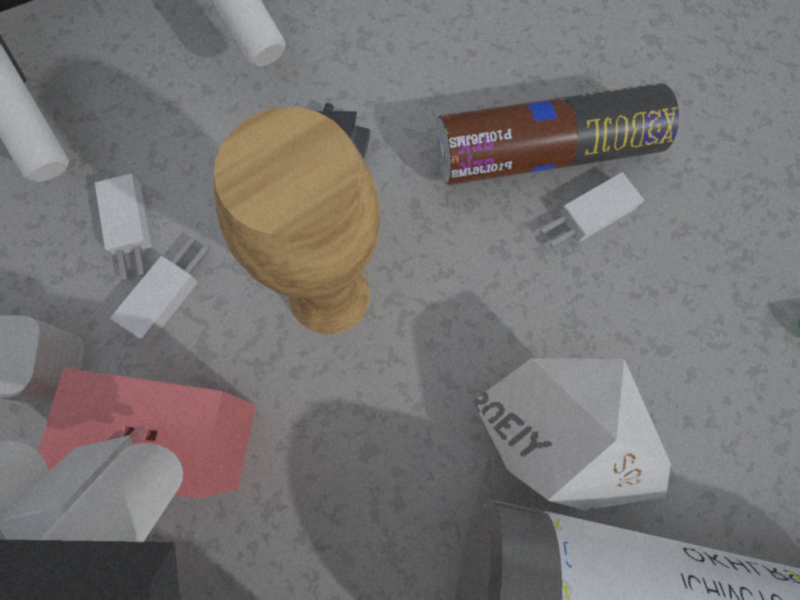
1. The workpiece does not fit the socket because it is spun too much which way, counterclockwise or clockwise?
counterclockwise

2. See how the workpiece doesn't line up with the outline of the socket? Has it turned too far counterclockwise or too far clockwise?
counterclockwise

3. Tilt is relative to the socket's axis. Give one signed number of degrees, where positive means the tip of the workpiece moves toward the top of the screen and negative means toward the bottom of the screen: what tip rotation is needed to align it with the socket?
-31

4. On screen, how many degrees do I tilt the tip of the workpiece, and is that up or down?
31°, down

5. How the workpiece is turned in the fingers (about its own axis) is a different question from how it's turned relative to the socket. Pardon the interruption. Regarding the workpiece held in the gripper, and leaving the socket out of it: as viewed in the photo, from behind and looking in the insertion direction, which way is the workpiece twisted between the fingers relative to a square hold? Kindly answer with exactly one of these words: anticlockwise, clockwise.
anticlockwise
